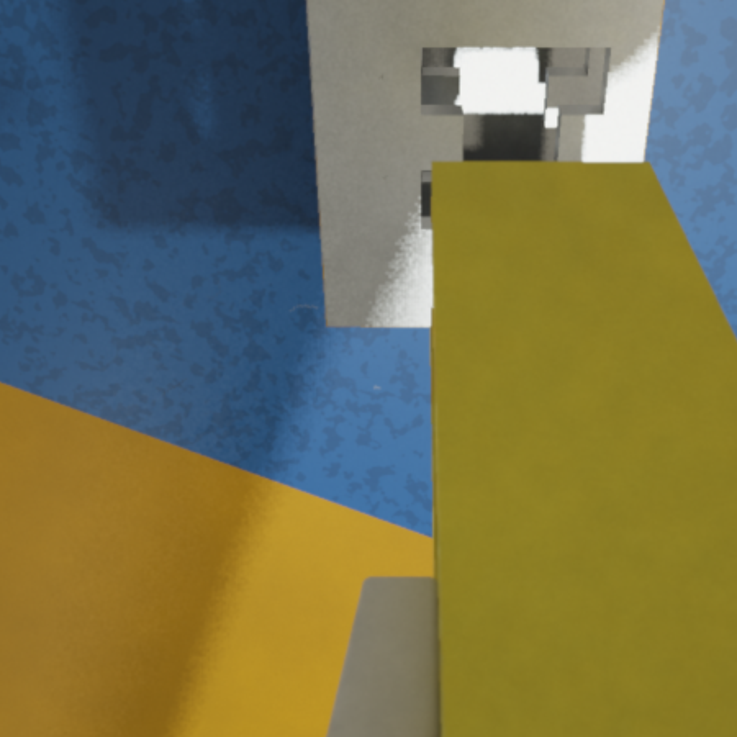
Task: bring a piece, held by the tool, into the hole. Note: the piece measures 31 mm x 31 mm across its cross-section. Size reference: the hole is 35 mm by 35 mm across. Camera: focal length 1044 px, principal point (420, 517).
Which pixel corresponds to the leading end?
(533, 263)
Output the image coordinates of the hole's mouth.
(511, 143)
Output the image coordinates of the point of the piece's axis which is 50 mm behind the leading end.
(570, 450)
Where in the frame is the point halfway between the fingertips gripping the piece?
(607, 646)
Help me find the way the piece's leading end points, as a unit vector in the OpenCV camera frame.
[0.00, -0.62, 0.79]
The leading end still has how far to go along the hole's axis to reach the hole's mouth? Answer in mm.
56.2 mm
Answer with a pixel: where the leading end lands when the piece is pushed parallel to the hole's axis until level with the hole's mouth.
(511, 141)
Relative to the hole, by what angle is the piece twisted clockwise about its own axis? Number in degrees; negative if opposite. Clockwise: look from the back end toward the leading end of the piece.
0
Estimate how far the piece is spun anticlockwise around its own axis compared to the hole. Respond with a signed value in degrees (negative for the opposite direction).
0
